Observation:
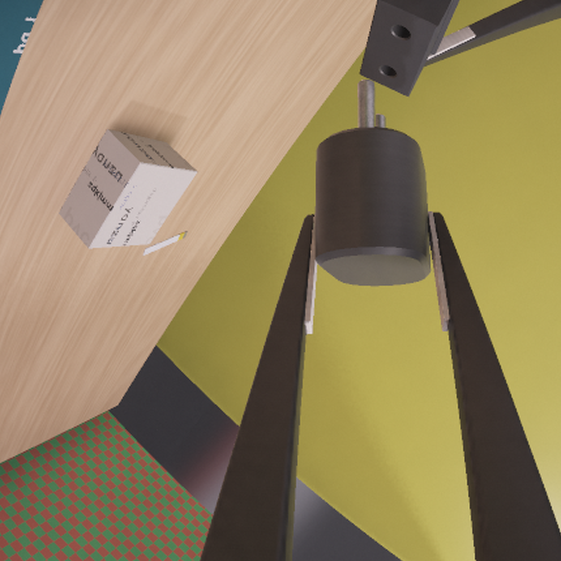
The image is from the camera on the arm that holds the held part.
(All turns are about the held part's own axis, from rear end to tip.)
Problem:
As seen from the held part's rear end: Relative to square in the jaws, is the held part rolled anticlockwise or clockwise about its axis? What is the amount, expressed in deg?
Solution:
Anticlockwise, 10°

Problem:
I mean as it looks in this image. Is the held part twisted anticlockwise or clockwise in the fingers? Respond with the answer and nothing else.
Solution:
Anticlockwise

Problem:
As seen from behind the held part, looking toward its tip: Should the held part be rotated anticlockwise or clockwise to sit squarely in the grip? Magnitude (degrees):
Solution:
Clockwise, 10°

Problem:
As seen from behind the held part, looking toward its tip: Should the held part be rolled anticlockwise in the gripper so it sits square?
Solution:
No

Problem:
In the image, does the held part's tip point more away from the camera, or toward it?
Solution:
Away
